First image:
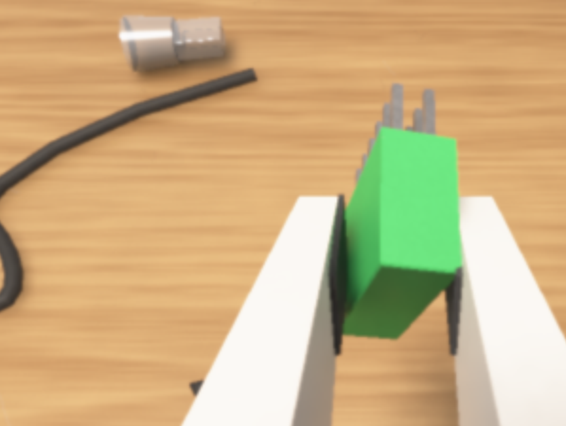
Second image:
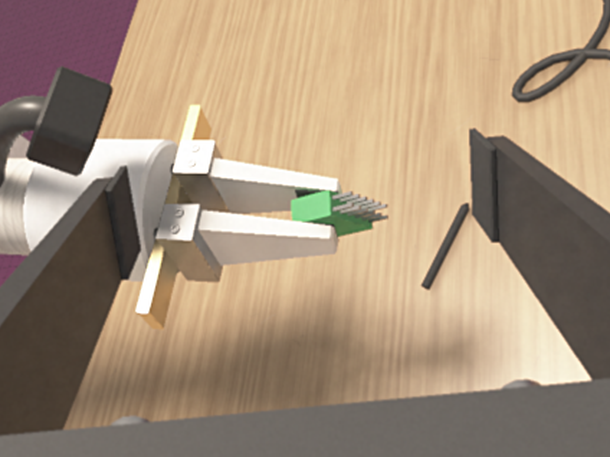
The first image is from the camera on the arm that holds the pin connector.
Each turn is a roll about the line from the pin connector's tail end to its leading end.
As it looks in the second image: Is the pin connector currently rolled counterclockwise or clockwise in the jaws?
Counterclockwise
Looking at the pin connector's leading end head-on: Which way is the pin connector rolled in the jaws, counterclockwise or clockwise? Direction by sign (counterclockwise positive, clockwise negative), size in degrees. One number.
15.3
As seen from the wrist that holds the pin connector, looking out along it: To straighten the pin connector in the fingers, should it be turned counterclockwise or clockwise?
Counterclockwise
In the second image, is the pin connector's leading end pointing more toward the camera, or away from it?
Toward
